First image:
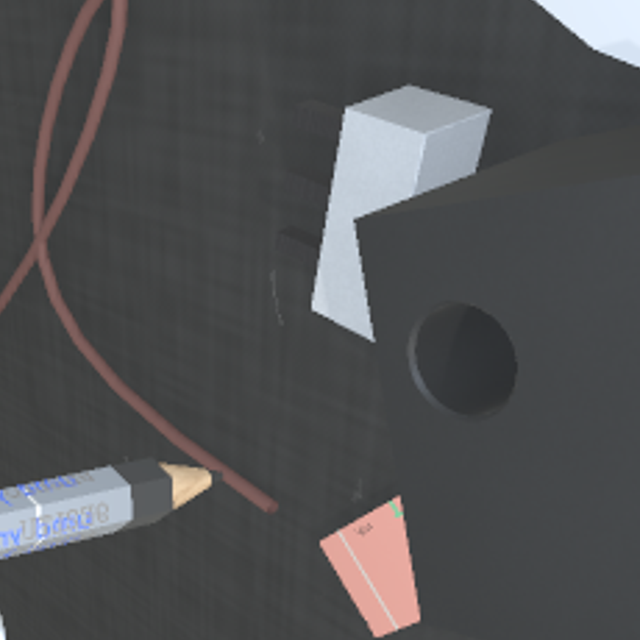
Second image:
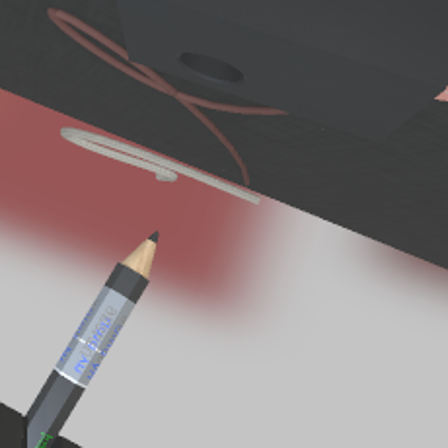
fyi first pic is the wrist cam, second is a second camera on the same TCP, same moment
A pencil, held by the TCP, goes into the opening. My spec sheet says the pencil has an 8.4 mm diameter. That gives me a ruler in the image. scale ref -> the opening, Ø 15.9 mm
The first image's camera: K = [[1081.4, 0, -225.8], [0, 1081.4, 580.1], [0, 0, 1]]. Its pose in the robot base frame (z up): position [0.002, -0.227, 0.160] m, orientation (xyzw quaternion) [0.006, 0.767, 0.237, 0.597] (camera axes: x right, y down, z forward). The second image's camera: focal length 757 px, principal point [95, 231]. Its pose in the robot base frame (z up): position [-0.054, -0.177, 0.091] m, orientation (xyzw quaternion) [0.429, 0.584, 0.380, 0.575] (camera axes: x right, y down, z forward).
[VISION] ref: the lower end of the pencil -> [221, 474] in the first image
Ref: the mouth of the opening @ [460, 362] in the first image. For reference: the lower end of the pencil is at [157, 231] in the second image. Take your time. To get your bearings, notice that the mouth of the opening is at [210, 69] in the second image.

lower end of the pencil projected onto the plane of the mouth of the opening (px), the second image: [216, 70]
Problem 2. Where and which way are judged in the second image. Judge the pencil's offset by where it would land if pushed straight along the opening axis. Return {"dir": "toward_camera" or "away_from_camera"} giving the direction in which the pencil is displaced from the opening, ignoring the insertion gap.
{"dir": "toward_camera"}
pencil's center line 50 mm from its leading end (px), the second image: [41, 424]
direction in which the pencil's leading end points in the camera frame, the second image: [0.52, -0.85, 0.10]
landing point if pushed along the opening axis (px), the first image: [465, 372]
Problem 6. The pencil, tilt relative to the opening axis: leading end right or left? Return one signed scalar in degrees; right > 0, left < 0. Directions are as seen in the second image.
11
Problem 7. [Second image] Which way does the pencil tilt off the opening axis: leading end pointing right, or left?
right
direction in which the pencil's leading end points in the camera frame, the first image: [0.93, -0.21, 0.29]
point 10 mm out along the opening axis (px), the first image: [400, 386]
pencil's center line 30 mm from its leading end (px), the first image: [20, 520]
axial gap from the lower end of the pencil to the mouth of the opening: 39.5 mm
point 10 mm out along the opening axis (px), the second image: [196, 109]
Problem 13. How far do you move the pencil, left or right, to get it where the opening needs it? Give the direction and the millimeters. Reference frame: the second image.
1.4 mm left
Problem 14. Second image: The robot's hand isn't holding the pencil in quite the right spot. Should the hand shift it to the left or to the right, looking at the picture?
It should shift it to the left.
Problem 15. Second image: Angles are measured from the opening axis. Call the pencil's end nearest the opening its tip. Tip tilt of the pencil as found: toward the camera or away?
As found, the tip is tilted 4° away from the camera.
